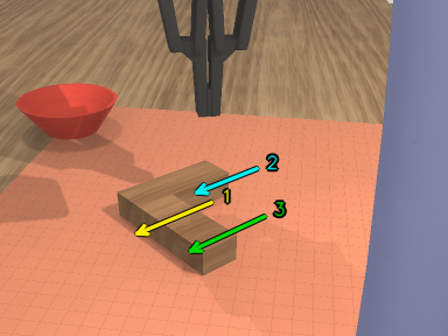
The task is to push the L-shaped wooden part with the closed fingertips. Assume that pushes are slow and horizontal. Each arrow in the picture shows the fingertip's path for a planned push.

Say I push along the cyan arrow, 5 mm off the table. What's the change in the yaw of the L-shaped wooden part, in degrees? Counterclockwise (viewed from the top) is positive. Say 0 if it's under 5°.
11
